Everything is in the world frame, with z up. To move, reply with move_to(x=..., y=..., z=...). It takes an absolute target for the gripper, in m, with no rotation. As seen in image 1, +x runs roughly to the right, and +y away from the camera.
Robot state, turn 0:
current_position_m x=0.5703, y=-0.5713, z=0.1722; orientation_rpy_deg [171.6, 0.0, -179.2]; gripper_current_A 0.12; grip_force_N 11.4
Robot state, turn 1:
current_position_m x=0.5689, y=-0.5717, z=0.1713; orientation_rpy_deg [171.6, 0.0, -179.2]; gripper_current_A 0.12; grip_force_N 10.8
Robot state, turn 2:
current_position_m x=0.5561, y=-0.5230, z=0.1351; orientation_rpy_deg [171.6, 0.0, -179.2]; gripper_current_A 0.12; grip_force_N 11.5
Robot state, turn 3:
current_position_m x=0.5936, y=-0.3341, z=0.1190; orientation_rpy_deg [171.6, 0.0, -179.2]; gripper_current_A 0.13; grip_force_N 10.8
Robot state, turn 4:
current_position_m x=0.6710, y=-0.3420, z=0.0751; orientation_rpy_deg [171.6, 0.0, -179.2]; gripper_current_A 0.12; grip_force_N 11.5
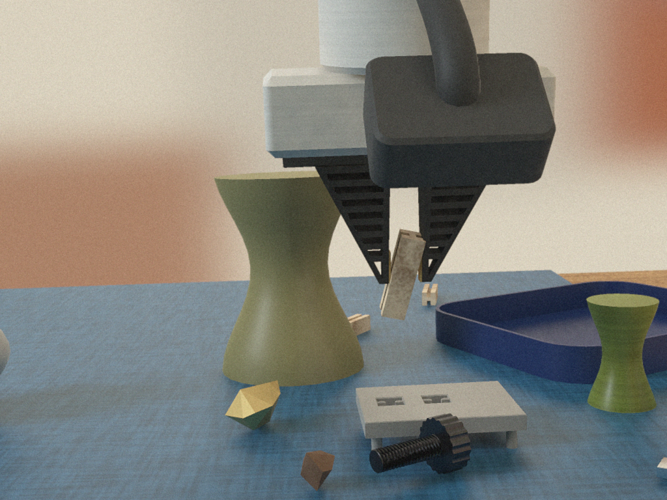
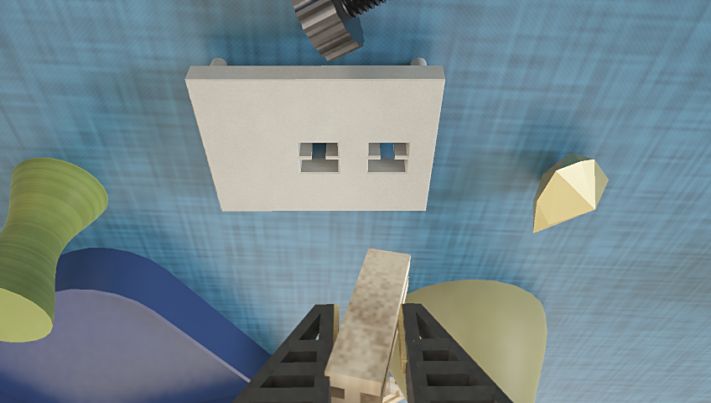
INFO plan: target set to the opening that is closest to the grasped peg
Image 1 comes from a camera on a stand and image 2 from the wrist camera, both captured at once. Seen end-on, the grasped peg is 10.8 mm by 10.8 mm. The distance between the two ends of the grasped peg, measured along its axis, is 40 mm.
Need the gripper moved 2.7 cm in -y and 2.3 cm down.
move_to(x=0.6710, y=-0.3690, z=0.0521)
